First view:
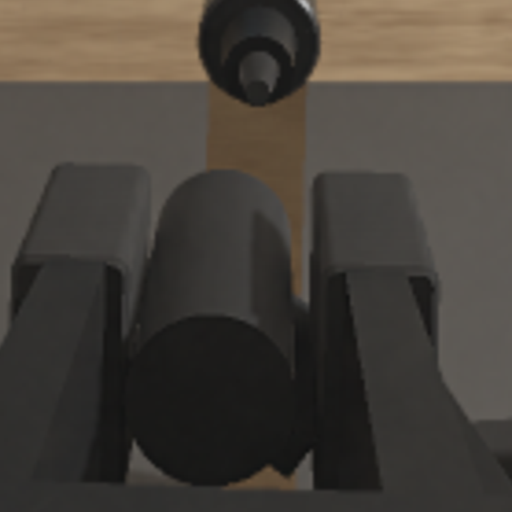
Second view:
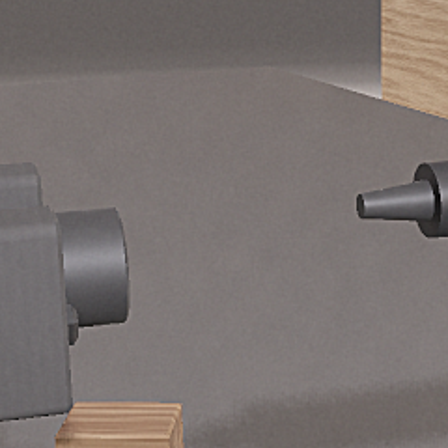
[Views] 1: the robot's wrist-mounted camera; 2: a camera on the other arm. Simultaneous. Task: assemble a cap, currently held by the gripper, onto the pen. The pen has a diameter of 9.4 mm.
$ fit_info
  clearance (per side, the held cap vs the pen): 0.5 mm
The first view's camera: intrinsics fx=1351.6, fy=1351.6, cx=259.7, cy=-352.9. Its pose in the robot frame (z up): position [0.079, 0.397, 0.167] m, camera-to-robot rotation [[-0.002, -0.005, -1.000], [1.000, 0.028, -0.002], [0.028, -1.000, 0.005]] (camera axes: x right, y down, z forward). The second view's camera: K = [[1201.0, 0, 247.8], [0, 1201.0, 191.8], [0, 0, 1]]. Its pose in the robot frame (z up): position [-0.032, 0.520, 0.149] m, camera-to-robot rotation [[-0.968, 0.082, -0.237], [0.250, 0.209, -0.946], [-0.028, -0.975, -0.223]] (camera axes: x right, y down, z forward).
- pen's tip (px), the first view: [258, 92]
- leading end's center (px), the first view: [223, 234]
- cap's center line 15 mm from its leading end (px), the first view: [217, 312]
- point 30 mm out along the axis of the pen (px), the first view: [255, 198]
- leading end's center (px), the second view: [120, 264]
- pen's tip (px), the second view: [360, 206]
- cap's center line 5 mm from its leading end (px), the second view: [74, 268]
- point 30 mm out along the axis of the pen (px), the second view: [90, 230]
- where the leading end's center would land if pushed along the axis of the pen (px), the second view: [352, 242]
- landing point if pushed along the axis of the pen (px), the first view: [231, 134]
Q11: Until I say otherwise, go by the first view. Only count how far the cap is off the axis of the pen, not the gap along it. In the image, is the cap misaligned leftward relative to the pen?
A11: Yes
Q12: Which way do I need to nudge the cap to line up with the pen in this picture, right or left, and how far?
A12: Right, 2.8 mm
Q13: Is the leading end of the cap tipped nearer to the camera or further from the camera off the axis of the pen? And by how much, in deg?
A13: 0 deg
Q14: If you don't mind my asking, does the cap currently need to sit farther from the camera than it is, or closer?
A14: closer
